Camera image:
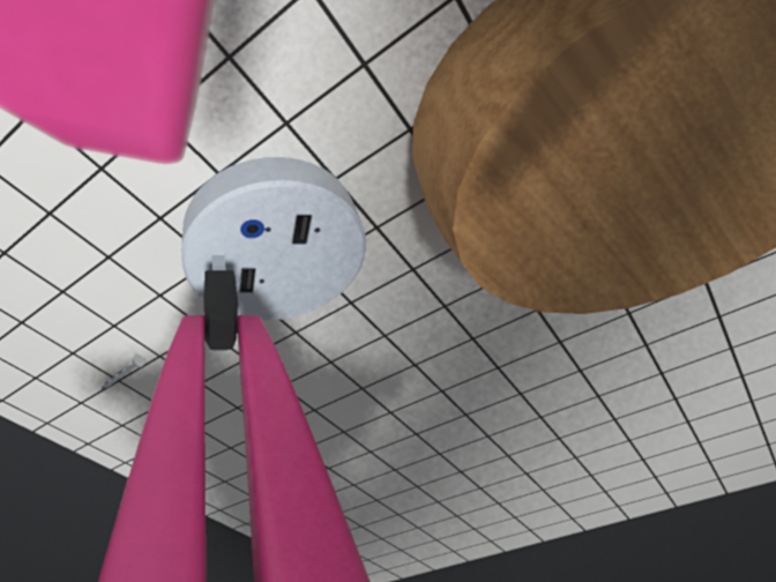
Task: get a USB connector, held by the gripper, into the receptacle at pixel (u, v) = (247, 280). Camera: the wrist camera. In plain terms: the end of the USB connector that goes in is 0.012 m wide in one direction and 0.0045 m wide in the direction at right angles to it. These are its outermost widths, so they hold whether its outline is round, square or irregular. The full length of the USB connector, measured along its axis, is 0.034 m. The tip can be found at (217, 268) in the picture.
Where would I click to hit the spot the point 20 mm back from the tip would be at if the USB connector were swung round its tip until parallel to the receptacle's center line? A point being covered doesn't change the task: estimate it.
(219, 311)

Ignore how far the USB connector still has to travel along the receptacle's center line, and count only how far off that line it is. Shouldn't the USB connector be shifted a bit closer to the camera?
No

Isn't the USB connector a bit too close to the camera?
Yes

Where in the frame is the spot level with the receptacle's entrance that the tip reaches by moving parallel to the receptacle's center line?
(217, 267)

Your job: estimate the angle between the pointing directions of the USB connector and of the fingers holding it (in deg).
7°

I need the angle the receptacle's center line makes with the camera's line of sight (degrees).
44°

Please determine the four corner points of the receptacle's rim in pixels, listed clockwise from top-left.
(241, 268), (255, 268), (252, 292), (239, 292)

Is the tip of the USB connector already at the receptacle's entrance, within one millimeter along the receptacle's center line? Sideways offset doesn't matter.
yes

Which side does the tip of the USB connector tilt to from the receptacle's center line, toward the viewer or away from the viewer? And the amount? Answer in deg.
away, 8°

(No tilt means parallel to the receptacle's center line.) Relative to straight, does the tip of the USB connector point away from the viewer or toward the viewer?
away

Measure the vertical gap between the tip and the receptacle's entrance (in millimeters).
1.0 mm

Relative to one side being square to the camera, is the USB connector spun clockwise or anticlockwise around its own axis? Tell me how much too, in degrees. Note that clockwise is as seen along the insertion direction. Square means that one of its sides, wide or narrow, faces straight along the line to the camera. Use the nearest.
clockwise, 4°
